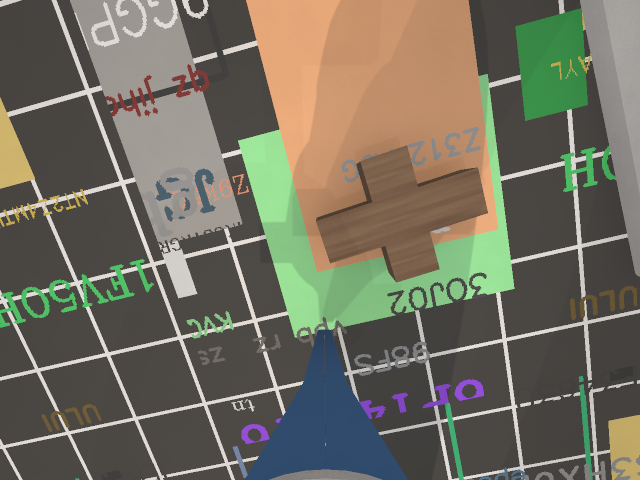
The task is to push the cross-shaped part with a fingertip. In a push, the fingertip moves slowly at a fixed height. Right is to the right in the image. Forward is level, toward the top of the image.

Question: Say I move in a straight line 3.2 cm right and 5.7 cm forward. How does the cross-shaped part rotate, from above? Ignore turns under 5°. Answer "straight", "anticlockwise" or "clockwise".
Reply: straight

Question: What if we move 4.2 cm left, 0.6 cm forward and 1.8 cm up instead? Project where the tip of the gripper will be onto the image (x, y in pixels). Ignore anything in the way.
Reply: [238, 340]

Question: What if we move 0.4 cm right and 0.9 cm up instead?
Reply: [331, 341]
